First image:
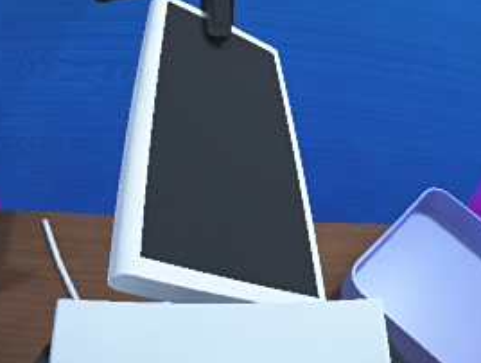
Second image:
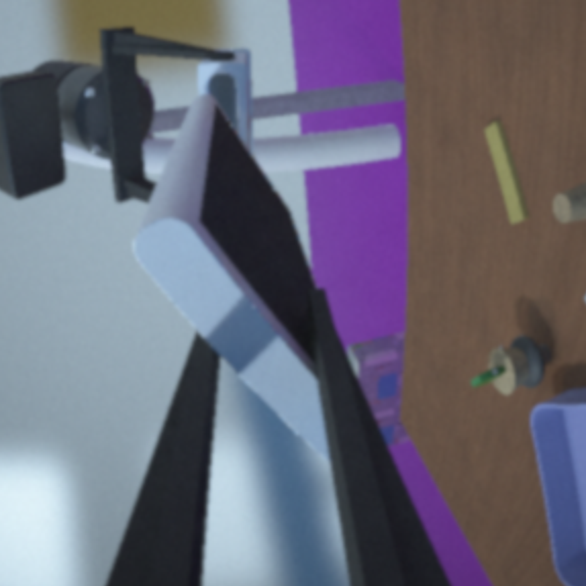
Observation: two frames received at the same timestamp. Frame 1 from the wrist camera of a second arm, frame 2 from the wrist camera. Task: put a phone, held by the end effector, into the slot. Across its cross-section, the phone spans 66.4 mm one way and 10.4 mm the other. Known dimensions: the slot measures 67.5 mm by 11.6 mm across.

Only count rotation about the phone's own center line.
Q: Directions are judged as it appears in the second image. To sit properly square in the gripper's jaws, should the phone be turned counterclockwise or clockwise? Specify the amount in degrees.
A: 32° clockwise
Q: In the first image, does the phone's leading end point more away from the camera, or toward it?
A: Toward
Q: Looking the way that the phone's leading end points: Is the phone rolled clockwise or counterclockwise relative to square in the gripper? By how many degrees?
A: 32° counterclockwise
